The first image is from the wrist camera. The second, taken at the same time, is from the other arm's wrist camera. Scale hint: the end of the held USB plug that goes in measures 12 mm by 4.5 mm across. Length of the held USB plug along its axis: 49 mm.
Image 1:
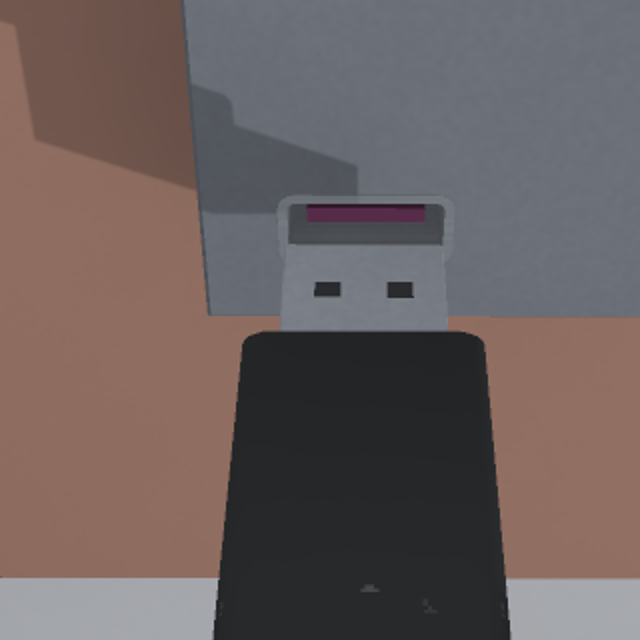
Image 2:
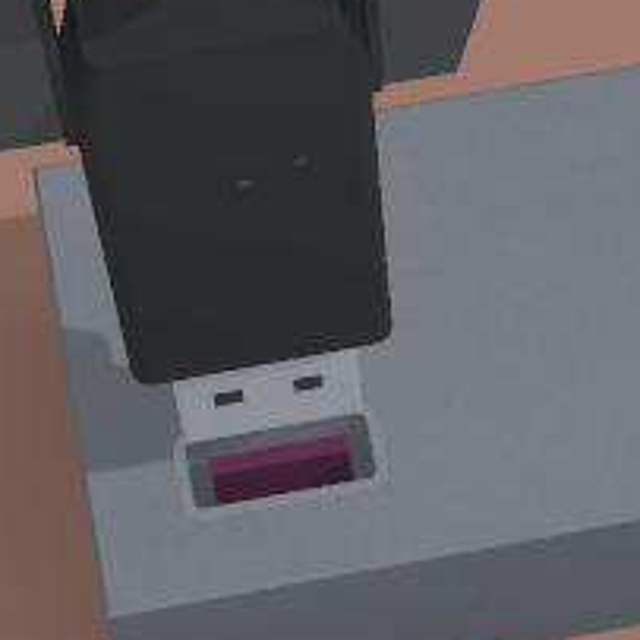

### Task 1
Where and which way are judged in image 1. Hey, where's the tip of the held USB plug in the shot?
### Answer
(364, 266)
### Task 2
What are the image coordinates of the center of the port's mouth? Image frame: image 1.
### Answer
(365, 230)
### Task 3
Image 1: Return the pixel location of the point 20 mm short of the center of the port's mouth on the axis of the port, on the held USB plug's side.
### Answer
(366, 394)
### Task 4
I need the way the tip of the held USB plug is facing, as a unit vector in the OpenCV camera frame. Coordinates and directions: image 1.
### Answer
[0.00, -0.69, 0.73]
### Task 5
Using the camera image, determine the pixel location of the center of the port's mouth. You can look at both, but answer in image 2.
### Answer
(280, 460)
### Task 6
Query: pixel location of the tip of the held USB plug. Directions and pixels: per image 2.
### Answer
(268, 399)
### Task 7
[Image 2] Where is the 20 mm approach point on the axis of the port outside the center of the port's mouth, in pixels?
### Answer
(259, 318)
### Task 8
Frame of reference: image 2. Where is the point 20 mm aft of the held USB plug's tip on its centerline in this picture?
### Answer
(245, 254)
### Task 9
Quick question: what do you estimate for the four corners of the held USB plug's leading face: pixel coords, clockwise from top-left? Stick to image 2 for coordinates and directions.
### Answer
(174, 386), (350, 353), (363, 412), (185, 445)
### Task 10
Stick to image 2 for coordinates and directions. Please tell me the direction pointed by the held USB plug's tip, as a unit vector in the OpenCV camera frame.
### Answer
[-0.02, 0.42, 0.91]
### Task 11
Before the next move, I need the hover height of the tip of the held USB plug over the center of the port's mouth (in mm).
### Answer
7
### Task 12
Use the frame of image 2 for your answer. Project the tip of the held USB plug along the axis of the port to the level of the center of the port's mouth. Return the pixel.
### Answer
(275, 444)
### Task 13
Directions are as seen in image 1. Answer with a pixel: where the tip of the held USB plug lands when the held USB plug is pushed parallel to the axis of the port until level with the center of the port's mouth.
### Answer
(363, 217)
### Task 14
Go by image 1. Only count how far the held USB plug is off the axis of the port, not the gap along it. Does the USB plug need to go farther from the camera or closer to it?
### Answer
Farther from the camera, by 1 mm.
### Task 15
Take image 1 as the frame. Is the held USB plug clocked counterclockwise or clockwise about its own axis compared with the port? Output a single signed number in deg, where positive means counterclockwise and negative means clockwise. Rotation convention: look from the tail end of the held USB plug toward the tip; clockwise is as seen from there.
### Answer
0.2
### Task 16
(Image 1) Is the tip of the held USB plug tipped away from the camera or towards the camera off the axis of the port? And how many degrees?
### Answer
1.1° towards
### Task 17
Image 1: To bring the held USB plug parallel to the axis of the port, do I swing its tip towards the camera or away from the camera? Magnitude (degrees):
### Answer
1.1° away
